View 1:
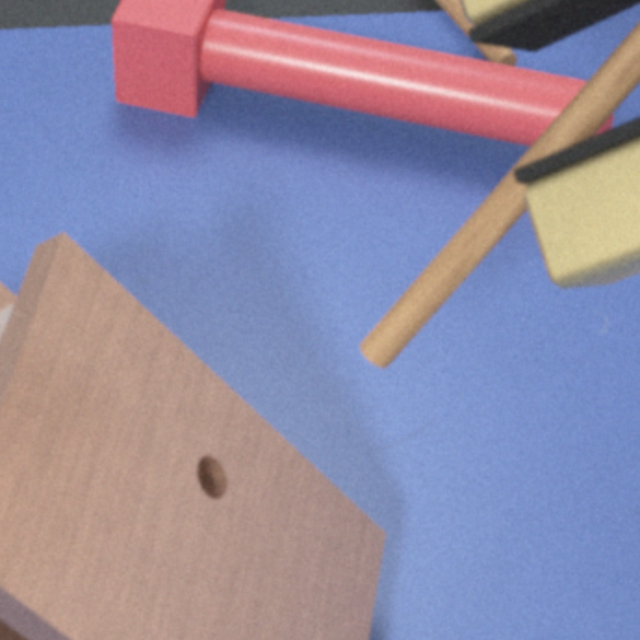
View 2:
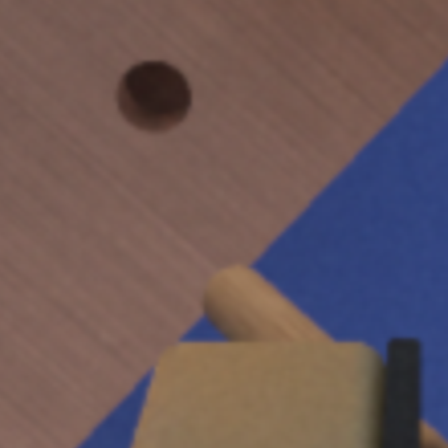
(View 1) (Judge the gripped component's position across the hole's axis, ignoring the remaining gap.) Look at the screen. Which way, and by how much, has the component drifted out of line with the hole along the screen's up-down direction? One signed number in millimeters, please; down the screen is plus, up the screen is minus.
-7.2 mm
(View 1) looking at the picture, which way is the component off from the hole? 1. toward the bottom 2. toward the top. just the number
2
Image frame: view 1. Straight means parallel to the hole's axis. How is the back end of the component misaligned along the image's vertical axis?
Tilted up
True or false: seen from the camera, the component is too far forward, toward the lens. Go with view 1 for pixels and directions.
False
